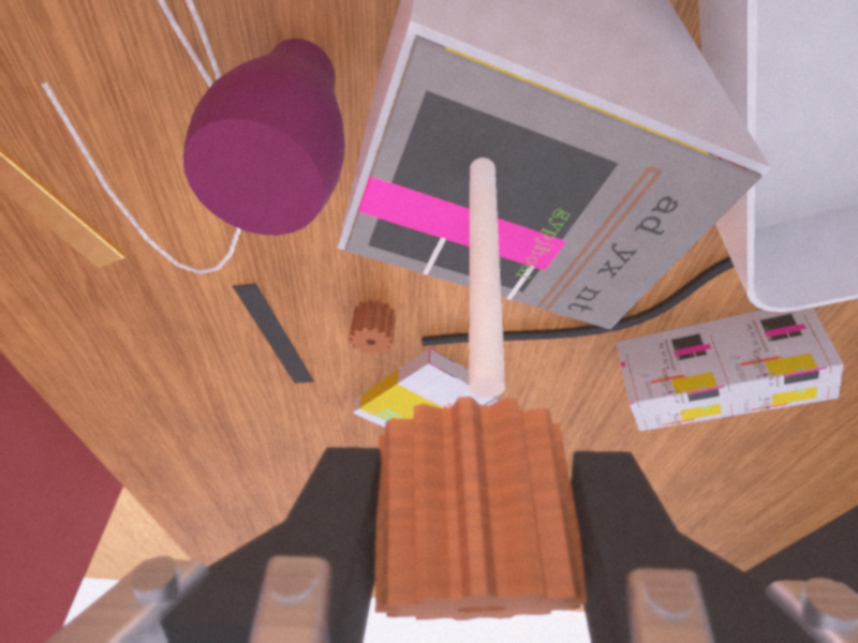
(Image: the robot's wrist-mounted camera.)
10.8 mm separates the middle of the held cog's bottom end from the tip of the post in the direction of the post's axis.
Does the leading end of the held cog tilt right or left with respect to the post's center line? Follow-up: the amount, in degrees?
left, 4.1 degrees

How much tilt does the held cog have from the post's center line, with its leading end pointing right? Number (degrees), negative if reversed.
-4.1

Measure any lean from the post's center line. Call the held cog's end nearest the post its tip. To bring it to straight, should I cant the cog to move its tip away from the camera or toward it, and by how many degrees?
Tip away from the camera, 6.6°

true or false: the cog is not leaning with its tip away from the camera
true

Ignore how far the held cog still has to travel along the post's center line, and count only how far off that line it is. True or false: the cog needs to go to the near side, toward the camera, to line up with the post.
False

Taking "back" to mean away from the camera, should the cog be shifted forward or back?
back

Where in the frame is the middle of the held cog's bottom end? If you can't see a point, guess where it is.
(468, 435)

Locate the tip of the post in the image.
(487, 387)

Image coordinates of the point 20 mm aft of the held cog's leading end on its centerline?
(479, 576)

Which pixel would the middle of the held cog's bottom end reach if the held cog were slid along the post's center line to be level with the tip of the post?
(469, 378)

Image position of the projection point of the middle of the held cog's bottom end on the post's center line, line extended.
(488, 445)

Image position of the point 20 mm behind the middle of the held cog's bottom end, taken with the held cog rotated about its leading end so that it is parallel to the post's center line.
(468, 572)
